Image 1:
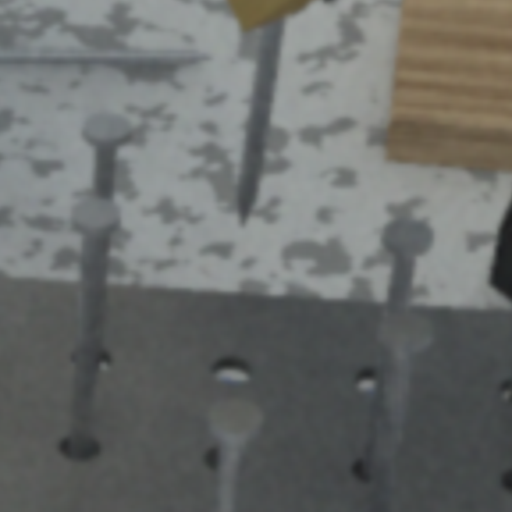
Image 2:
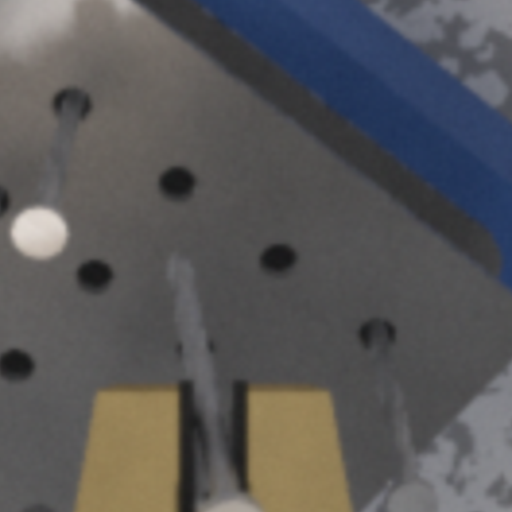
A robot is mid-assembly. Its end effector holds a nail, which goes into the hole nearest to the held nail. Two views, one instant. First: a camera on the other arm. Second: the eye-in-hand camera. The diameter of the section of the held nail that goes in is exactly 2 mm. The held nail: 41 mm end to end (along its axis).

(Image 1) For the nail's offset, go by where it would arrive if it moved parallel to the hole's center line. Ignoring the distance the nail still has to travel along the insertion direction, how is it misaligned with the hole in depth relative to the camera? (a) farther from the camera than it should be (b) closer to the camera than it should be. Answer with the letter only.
a
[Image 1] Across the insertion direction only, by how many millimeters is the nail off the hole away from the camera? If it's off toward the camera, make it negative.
+1.0 mm
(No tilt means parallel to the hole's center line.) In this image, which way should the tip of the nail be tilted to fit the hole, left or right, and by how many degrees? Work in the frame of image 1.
Right, 2.4 degrees
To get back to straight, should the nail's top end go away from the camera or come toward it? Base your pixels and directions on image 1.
Toward
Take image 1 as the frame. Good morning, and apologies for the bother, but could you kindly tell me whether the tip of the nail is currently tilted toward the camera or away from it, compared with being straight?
Toward
